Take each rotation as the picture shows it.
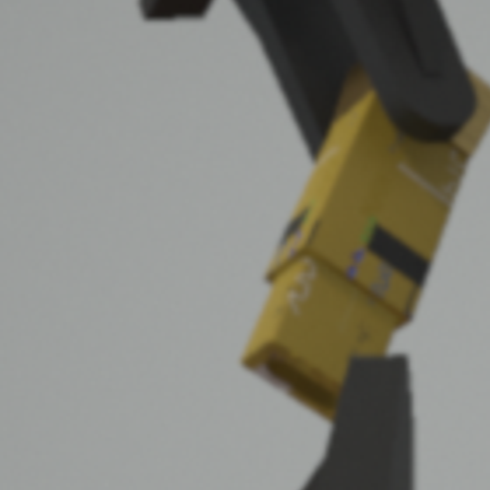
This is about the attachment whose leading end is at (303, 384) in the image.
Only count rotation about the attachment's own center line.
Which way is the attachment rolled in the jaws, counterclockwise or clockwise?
Clockwise

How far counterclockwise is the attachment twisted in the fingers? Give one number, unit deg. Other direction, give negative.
-10
